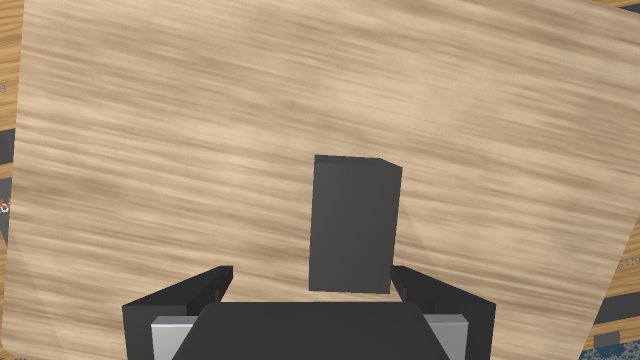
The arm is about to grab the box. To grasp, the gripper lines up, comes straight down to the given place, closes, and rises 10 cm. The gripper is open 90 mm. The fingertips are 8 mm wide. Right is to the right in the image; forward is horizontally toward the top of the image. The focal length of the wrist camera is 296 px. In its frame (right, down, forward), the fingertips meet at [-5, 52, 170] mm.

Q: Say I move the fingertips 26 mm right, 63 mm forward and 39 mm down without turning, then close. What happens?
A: It's held firmly, and lifts cleanly.
